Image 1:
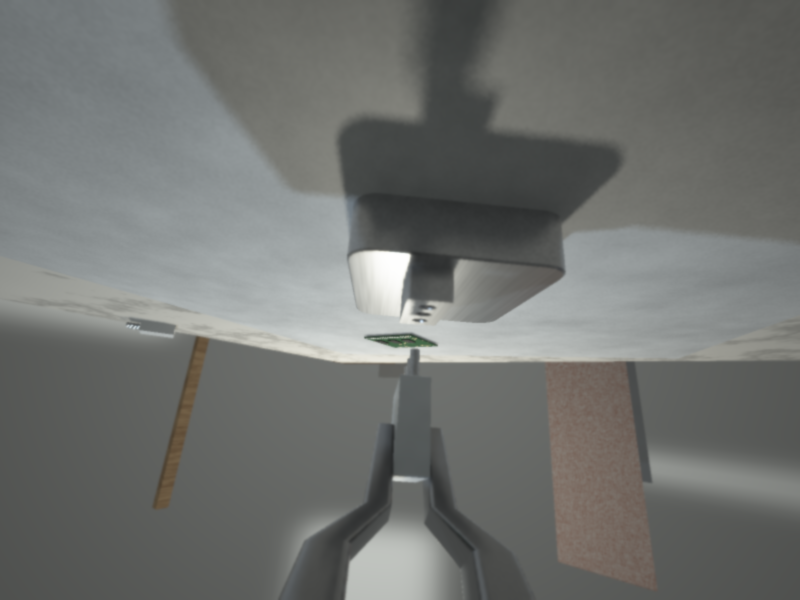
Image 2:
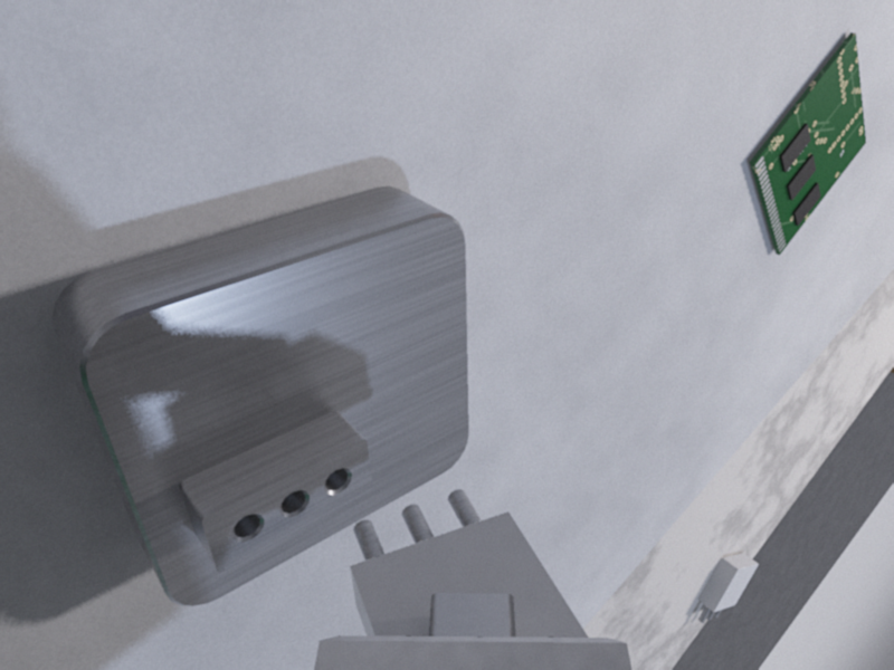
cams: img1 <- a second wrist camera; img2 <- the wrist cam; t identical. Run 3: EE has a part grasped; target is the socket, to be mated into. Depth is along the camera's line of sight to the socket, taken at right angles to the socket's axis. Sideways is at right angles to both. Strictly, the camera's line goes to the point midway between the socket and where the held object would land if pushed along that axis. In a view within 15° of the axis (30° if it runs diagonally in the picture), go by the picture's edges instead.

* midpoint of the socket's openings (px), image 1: [423, 314]
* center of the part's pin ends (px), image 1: [411, 359]
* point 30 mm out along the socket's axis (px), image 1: [418, 418]
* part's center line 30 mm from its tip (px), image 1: [407, 458]
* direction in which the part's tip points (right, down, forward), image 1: [0.06, -0.85, 0.53]
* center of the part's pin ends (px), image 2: [410, 511]
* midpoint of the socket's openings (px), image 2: [294, 503]
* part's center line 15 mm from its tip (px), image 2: [446, 584]
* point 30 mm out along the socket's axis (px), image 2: [397, 635]
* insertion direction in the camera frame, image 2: [-0.61, -0.42, 0.67]
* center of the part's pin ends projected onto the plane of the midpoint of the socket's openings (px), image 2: [370, 469]
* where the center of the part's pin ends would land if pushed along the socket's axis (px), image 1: [413, 324]
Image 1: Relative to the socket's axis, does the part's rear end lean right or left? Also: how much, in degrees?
right, 1 deg
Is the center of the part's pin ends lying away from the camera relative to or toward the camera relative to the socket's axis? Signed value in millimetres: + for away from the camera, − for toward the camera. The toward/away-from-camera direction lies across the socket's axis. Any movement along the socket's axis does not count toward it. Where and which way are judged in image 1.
14.1
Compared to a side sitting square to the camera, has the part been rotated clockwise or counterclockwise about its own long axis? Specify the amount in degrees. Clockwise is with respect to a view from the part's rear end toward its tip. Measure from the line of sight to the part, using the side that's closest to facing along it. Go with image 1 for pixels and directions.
clockwise, 6 deg
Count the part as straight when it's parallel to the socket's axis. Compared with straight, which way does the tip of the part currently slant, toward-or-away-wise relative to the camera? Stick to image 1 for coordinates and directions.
Away from the camera
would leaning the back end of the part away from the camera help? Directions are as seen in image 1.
yes
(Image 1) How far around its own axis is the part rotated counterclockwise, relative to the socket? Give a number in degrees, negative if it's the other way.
0
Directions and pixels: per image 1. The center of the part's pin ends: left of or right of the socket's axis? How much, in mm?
left, 2.9 mm
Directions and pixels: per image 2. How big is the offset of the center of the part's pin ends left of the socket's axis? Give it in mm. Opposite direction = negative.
-12.9
